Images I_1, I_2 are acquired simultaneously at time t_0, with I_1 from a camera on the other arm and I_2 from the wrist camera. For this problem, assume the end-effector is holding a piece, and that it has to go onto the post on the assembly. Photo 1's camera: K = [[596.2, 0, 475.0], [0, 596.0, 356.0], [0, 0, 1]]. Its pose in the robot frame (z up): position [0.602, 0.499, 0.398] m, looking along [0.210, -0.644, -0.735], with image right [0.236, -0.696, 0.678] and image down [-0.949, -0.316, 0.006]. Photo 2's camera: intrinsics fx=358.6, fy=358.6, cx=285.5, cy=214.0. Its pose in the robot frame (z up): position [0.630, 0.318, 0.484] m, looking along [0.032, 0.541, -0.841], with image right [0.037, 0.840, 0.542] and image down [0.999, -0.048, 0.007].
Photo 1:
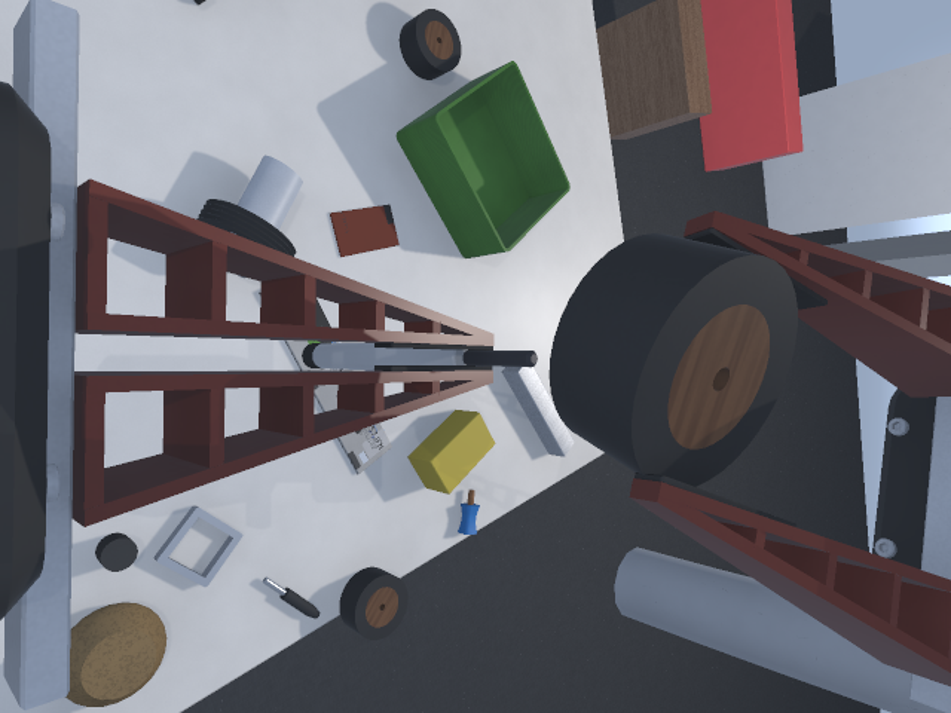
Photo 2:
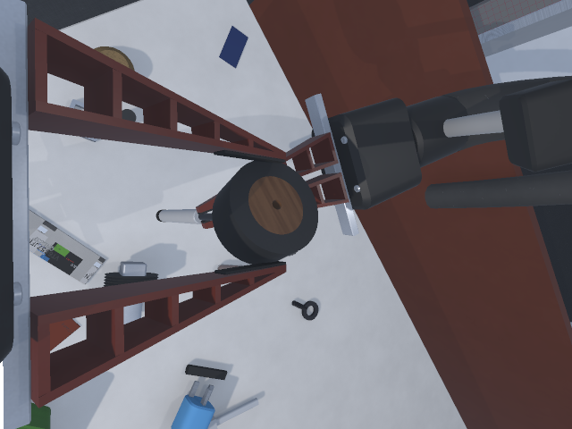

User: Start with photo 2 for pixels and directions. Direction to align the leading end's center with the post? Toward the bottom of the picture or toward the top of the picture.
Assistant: Up
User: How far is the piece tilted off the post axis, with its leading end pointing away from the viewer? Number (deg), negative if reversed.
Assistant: +1
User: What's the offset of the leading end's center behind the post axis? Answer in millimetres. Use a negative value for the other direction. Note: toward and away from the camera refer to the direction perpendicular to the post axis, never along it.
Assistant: +6
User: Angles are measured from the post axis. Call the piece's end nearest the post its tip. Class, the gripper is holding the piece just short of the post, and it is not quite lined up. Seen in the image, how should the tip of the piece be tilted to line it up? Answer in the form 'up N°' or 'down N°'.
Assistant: up 20°
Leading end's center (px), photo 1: (631, 341)
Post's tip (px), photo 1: (534, 358)
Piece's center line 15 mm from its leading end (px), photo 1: (691, 366)
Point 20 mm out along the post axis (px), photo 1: (600, 359)
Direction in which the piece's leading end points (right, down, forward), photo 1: [-0.54, -0.33, 0.77]
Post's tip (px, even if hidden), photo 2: (217, 216)
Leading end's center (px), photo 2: (255, 220)
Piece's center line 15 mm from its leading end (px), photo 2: (269, 209)
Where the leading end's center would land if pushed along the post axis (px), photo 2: (228, 219)
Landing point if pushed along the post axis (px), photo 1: (519, 342)
